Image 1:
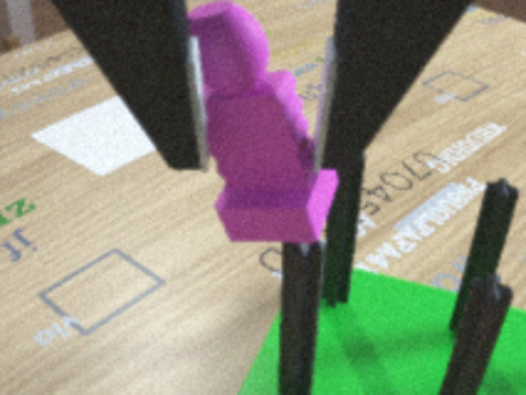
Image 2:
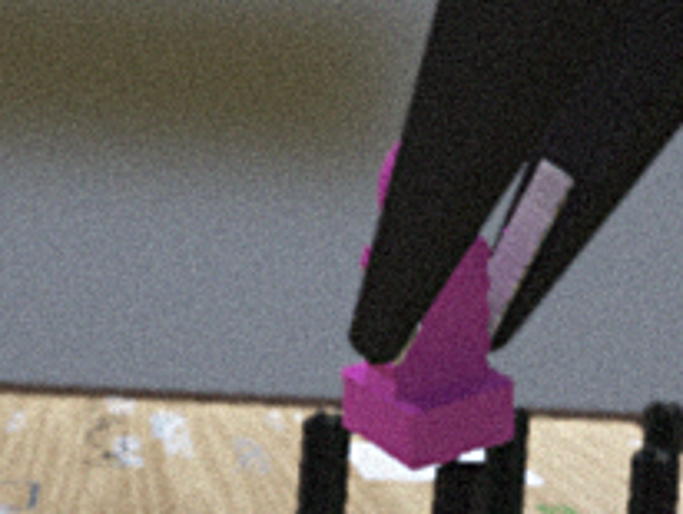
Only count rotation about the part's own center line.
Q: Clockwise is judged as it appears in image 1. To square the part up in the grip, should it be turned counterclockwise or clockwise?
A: counterclockwise
